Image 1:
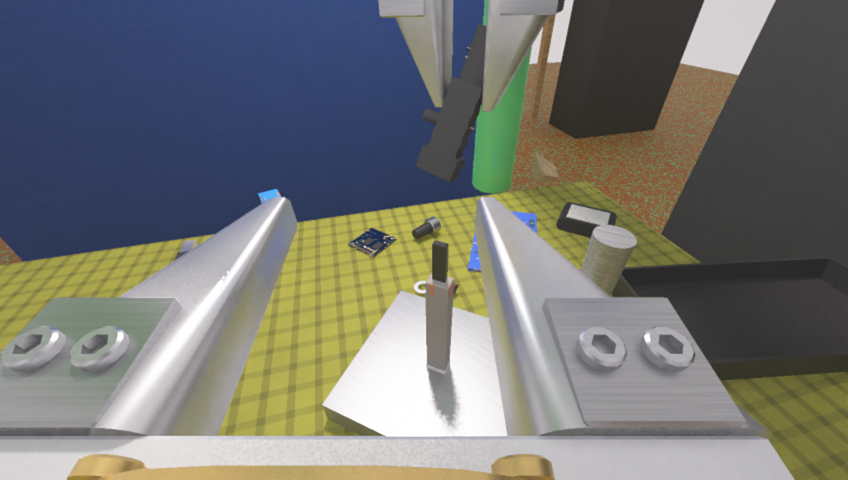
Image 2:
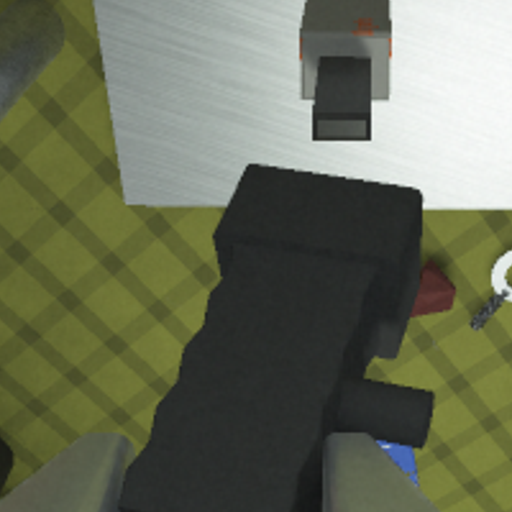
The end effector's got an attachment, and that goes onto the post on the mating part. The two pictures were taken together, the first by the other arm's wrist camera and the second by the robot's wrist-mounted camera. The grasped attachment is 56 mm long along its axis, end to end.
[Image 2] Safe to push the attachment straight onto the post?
No. Swing the attachment's rear end 13 degrees right and 19 degrees closer to the camera, pivoting on its leading end. Move the attachment 5 mm farther from the camera. Then push it straight on.
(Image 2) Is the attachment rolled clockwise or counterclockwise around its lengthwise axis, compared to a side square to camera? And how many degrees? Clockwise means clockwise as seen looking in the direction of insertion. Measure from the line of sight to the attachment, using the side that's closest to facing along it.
Counterclockwise, 20 degrees
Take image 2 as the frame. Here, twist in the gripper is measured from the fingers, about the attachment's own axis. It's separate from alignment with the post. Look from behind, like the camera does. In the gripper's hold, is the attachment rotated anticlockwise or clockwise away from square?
It's rotated anticlockwise by 3 degrees.
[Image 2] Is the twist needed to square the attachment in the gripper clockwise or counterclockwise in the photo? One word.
clockwise
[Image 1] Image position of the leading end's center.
(437, 172)
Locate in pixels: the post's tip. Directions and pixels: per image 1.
(440, 242)
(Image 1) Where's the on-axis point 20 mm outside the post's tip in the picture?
(441, 209)
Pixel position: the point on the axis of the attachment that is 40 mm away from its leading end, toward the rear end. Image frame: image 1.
(473, 75)
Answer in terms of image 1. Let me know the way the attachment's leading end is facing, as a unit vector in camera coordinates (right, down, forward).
[-0.33, 0.85, 0.42]
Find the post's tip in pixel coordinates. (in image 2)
(341, 128)
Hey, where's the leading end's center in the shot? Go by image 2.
(336, 228)
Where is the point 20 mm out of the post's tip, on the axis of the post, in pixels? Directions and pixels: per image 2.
(338, 189)
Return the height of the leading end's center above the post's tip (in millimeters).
41 mm
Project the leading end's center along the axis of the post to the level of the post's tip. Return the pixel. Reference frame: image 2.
(344, 90)
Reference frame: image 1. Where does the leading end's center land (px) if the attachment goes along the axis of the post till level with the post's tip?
(436, 247)
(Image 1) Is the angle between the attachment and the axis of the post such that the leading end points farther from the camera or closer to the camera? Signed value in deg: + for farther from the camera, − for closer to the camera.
-11
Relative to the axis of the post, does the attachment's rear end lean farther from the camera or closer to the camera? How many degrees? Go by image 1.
Farther, 11 degrees
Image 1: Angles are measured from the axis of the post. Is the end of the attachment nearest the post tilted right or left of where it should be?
left
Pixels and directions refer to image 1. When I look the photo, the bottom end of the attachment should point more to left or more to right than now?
right
